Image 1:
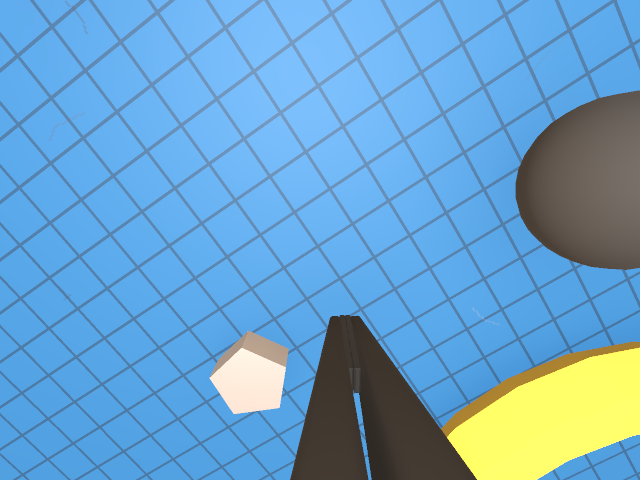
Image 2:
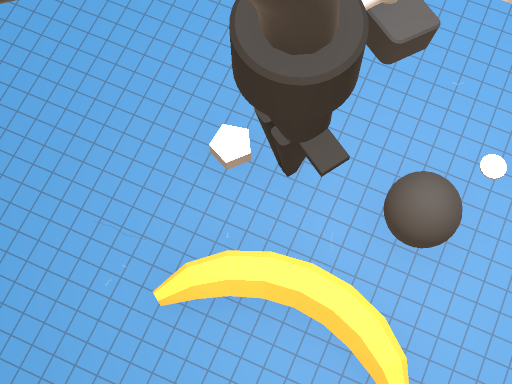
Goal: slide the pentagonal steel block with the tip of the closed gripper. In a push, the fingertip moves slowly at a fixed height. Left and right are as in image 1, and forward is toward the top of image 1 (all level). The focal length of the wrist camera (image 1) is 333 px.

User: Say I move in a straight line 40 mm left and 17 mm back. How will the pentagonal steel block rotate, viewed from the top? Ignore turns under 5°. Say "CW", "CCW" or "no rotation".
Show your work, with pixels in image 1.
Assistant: The push goes from (344, 324) to (252, 358).
In image 1, it goes mostly left.
The center of mass is at (253, 373). Projected to the push's height, it's at (251, 377).
The push's line passes above the center of mass.
Pushing left, above the center of mass, turns it counterclockwise.
Answer: CCW

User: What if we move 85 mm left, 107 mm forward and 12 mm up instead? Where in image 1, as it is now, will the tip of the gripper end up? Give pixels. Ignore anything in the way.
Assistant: (83, 33)

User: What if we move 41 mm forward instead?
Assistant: (346, 230)
